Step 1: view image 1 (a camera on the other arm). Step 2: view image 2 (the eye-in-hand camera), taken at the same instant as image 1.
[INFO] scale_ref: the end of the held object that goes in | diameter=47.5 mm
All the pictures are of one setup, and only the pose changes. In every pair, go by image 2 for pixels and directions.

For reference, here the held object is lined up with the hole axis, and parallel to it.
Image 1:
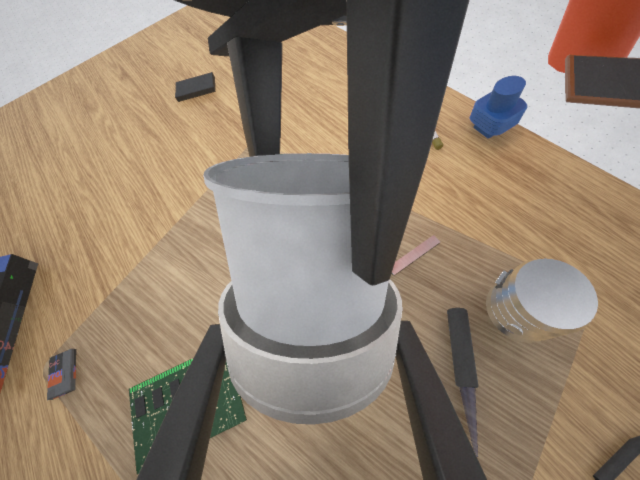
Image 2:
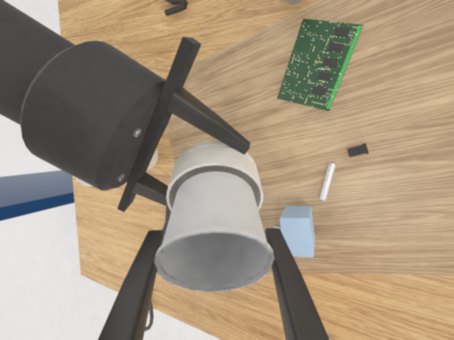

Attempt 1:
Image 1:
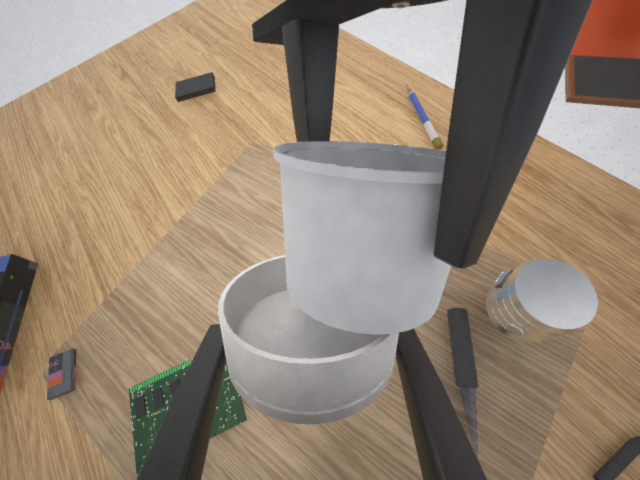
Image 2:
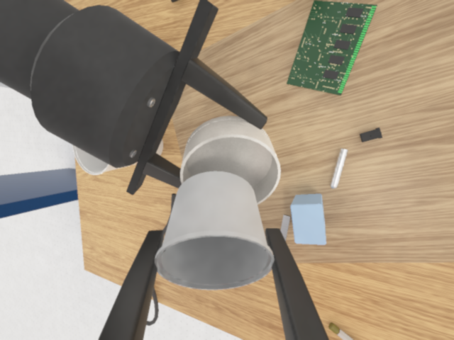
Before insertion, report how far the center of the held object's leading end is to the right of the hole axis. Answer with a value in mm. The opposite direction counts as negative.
-9.3
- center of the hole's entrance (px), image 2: (230,178)

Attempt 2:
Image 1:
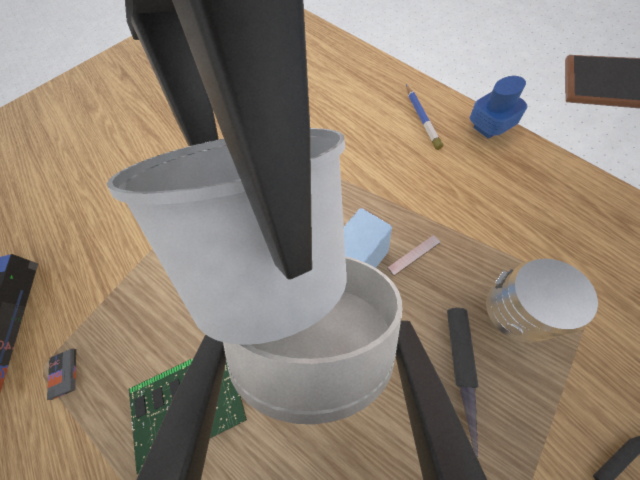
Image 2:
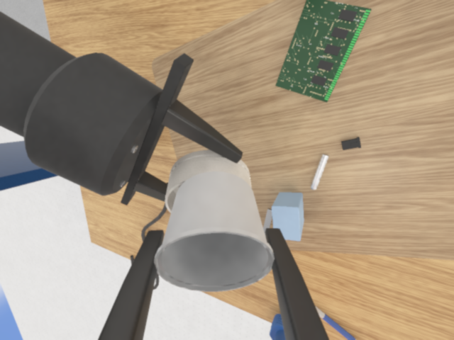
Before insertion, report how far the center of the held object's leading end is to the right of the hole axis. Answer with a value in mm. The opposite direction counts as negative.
+3.5
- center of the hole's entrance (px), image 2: (209,205)
